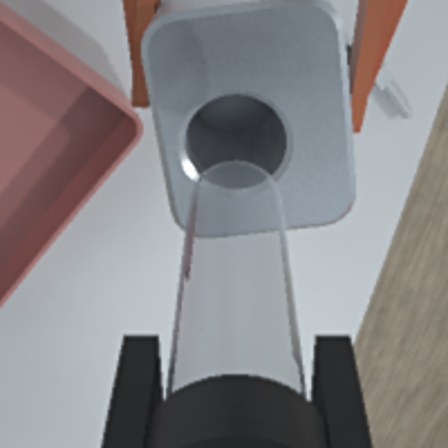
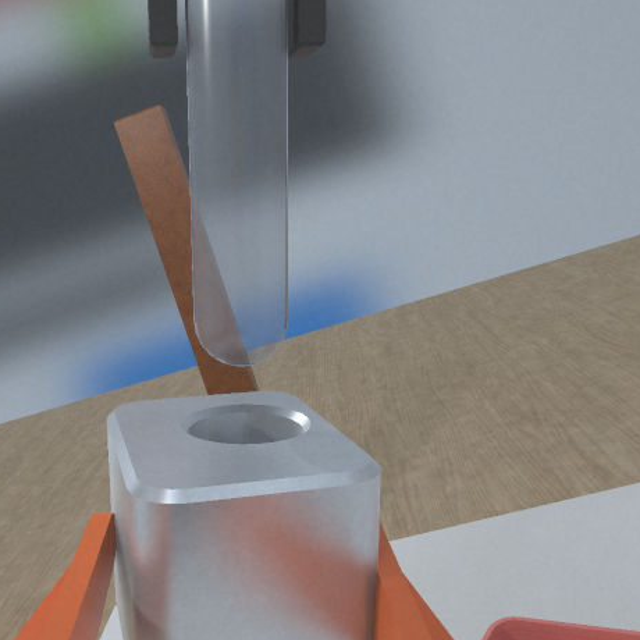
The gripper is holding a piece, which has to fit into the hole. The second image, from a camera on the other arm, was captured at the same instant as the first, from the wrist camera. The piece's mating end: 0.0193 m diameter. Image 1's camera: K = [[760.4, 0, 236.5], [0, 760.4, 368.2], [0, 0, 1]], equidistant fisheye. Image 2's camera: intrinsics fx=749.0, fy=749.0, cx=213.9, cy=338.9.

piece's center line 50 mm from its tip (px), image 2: [237, 113]

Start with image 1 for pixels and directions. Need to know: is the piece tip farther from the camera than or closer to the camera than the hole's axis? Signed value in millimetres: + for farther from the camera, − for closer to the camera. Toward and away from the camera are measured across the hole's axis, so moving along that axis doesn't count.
+6.3

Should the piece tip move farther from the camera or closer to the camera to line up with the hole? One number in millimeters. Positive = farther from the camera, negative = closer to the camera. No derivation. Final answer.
-6.3
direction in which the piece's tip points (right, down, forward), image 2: [0.02, 0.98, 0.20]

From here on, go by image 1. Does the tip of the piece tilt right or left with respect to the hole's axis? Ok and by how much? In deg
left, 0.1 degrees
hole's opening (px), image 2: [245, 422]
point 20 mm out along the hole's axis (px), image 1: [235, 179]
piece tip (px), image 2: [241, 364]
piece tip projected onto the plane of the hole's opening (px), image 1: [235, 170]
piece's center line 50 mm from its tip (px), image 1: [235, 313]
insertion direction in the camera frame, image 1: [0.00, -0.61, 0.80]
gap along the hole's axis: 10.6 mm
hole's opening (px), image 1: [235, 145]
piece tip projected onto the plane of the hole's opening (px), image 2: [242, 413]
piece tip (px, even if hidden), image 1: [235, 188]
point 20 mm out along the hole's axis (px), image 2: [244, 325]

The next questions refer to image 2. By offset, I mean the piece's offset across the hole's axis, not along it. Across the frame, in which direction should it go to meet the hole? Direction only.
right

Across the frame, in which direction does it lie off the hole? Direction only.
left
